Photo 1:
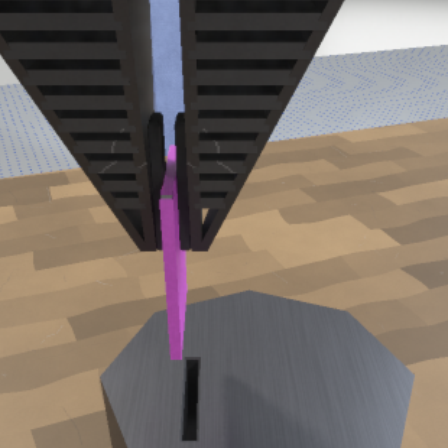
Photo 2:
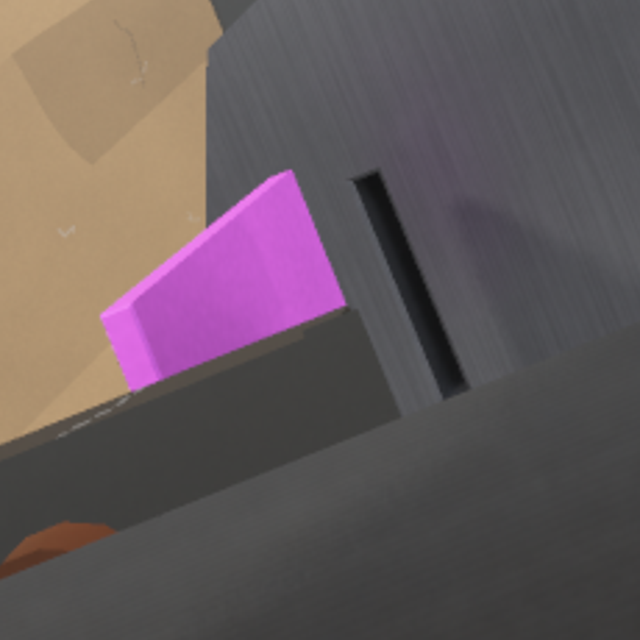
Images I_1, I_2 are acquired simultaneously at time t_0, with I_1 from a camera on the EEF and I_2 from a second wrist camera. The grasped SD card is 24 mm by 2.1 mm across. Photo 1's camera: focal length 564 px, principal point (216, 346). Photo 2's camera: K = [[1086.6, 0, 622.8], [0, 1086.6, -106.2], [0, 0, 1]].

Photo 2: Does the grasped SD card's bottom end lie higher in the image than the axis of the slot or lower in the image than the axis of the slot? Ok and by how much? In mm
5 mm higher
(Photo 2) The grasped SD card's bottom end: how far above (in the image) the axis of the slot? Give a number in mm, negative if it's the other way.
+5
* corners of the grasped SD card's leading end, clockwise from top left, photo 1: (177, 290), (187, 290), (181, 360), (170, 360)
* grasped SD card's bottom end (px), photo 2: (331, 296)
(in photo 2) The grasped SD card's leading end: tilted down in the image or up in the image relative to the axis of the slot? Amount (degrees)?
0 degrees
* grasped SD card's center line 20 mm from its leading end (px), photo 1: (174, 233)
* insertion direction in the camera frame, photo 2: [0.00, 0.00, 1.00]
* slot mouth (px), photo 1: (191, 395)
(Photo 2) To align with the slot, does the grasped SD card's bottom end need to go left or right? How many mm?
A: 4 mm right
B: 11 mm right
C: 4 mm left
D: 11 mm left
A
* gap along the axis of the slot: 15 mm
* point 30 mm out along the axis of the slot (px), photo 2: (333, 430)
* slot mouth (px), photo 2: (410, 287)
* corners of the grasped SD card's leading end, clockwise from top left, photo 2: (270, 177), (292, 168), (392, 415), (370, 424)
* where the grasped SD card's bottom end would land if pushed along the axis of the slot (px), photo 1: (182, 377)
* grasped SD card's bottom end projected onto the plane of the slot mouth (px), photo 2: (370, 243)
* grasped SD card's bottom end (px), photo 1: (179, 322)
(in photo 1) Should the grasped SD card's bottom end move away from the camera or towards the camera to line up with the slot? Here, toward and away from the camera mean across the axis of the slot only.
towards
